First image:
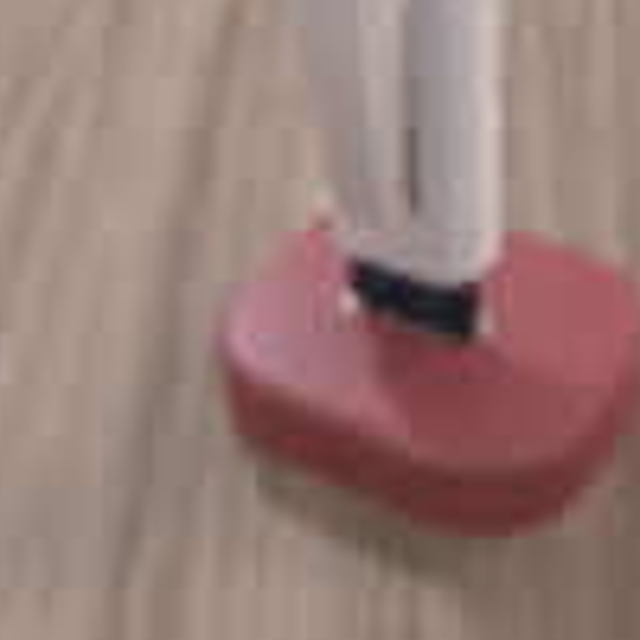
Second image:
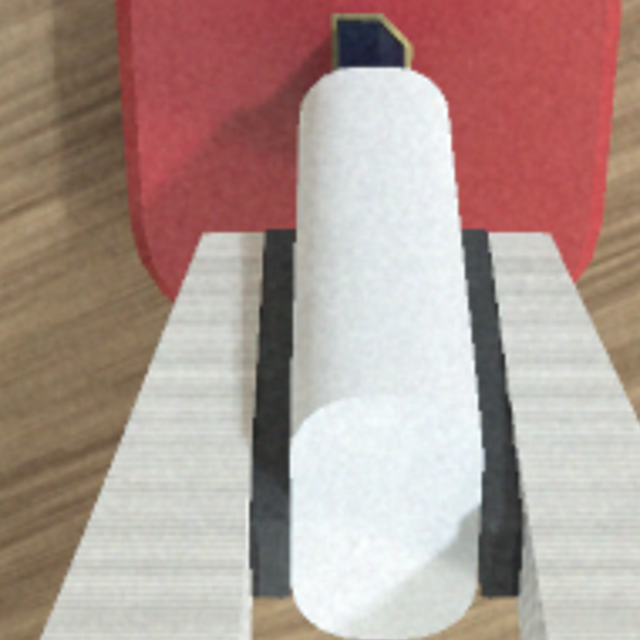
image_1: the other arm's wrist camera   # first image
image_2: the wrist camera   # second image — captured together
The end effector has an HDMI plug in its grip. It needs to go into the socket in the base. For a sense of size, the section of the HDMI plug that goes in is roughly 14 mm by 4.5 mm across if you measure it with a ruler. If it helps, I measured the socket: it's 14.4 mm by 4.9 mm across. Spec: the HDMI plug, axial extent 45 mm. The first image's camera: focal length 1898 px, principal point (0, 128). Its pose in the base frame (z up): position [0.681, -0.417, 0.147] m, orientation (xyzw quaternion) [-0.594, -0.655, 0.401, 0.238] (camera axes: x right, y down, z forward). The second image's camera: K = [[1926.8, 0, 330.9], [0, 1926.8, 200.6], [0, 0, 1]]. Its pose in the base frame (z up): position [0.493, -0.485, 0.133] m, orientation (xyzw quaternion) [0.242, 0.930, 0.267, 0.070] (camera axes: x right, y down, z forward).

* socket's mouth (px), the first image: (419, 309)
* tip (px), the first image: (419, 308)
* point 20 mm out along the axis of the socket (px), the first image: (411, 159)
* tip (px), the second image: (370, 108)
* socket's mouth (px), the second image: (370, 107)
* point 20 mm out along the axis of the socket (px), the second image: (376, 260)
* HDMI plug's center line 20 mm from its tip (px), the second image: (376, 262)
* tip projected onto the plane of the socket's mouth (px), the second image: (370, 107)
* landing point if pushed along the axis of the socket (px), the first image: (419, 309)

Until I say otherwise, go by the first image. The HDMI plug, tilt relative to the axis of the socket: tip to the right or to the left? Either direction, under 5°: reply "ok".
ok

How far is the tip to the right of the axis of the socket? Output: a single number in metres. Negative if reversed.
0.0000

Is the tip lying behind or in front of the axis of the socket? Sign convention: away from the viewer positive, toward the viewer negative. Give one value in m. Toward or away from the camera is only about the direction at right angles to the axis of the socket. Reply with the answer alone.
0.0000
